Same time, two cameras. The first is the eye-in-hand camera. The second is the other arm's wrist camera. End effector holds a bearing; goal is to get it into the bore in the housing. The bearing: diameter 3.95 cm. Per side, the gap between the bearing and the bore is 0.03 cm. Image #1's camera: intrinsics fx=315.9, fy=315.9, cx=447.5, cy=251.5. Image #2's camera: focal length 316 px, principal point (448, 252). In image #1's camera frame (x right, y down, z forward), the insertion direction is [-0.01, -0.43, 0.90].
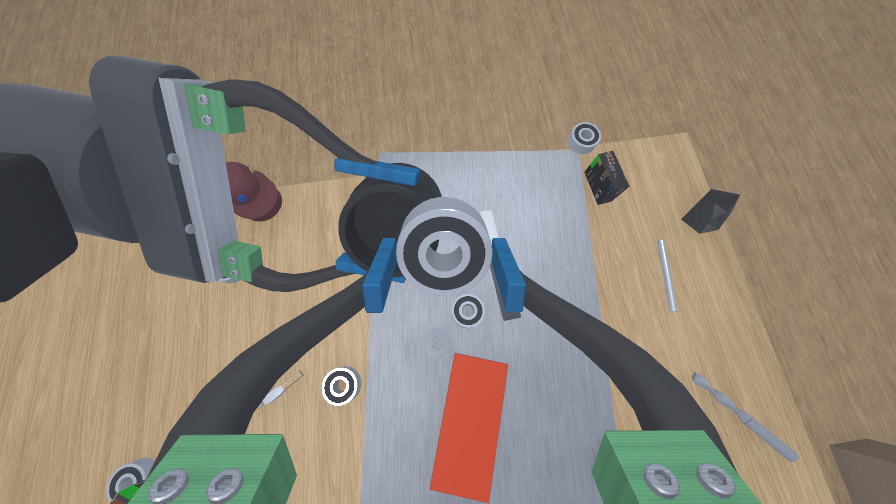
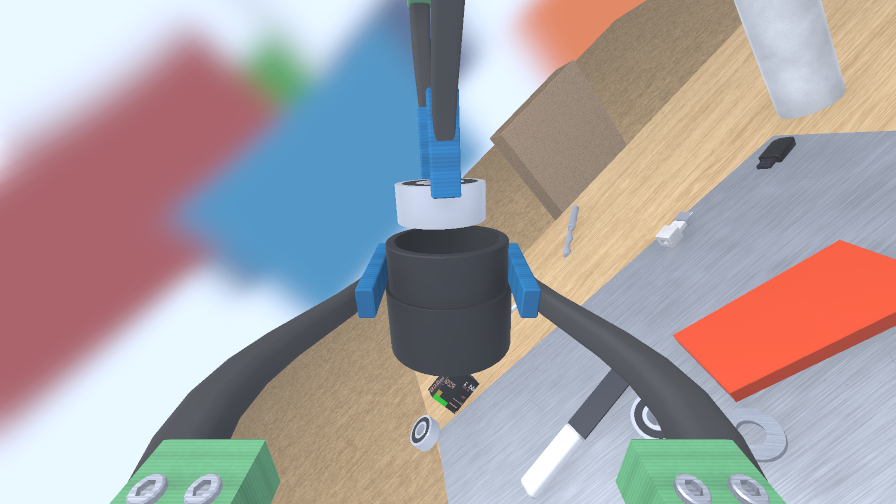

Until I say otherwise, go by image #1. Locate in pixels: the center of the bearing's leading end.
(444, 239)
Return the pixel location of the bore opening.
(389, 234)
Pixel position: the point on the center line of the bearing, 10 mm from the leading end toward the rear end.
(444, 248)
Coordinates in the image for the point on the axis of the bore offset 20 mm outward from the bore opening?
(381, 253)
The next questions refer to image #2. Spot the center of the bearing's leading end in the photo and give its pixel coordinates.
(441, 219)
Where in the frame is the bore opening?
(446, 237)
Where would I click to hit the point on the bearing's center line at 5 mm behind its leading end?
(441, 208)
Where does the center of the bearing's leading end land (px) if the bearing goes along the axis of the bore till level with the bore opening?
(441, 223)
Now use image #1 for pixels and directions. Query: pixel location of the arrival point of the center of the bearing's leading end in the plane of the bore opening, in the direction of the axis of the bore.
(444, 237)
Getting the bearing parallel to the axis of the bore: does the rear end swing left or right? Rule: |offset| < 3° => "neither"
neither
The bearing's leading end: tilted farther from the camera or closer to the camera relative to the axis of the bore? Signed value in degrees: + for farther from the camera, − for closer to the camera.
0
